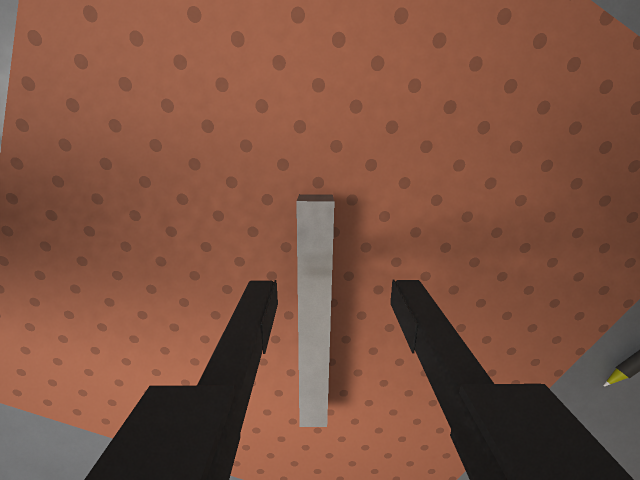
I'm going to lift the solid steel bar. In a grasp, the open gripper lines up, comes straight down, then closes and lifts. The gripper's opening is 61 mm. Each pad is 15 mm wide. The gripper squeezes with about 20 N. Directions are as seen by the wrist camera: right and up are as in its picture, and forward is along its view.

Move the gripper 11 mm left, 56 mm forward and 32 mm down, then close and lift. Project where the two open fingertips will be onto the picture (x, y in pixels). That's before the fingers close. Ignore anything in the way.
(274, 320) and (357, 320)

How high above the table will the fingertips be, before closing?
8 mm

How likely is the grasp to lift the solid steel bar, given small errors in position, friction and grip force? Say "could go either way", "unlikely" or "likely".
likely

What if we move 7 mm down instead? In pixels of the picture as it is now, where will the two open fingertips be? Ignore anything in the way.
(277, 304) and (391, 304)

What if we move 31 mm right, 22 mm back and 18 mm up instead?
(337, 262) and (471, 262)
